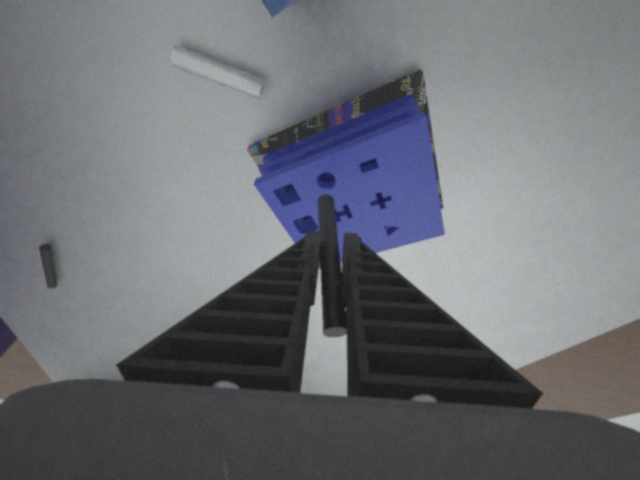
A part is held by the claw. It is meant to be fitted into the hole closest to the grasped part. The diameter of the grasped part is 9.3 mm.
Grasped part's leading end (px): (325, 200)
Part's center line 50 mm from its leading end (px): (331, 276)
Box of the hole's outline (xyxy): [316, 173, 335, 189]
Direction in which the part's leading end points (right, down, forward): [-0.04, -0.75, 0.66]
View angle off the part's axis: 40 degrees
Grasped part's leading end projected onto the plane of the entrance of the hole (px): (326, 177)
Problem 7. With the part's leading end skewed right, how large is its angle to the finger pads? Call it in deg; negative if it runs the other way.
-6
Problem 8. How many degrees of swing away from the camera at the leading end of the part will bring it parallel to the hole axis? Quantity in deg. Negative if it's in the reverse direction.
4
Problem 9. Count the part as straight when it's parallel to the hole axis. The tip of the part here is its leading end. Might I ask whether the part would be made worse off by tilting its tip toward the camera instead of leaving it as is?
Yes
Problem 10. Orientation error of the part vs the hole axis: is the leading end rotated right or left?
Left
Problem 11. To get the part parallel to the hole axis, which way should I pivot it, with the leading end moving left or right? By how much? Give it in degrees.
Right, 3 degrees
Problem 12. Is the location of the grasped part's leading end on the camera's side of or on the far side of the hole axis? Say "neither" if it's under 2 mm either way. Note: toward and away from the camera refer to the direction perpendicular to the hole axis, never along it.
Camera's side
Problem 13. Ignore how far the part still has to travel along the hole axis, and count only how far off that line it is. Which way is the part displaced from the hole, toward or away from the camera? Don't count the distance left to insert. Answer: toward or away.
toward
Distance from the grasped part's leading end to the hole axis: 0.0025 m
